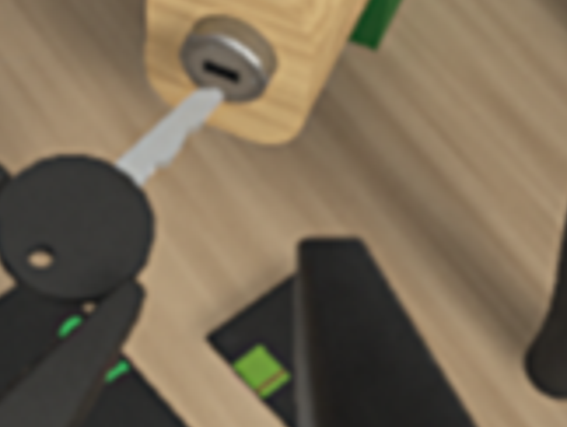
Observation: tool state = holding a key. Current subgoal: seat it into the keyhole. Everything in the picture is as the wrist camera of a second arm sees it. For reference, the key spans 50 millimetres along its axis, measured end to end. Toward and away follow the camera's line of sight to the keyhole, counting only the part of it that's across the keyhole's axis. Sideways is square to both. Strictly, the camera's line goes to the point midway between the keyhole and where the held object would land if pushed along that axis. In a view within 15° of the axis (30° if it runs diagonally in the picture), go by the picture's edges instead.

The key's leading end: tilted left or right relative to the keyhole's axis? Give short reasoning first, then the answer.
Leading end at (218, 95)
50 mm back along its center line: (18, 279)
If it were straight, that would be at (89, 317)
The difference has a component of 81.3 px left
At about 6.35 px/mm, that's 81.3 / 6.35 = 12.8 mm
Its rear end leans asin(12.8 / 50) = 15° that way, so its leading end points right
Final answer: right
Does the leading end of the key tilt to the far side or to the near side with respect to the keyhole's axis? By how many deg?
near side, 6°
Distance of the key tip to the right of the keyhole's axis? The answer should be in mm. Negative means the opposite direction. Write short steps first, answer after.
Leading end at (218, 95), keyhole at (221, 71)
Gap along the axis ≈ 4.9 mm
Pushed straight in, it lands at (229, 76)
Its miss has a component of 9.3 px right
Scale that way ≈ 5.63 px/mm
Offset = 9.3 / 5.63 = 1.7 mm
Final answer: 1.7
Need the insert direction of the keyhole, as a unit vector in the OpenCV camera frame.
[0.39, -0.74, 0.55]
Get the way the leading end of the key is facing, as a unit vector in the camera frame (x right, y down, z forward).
[0.63, -0.62, 0.47]
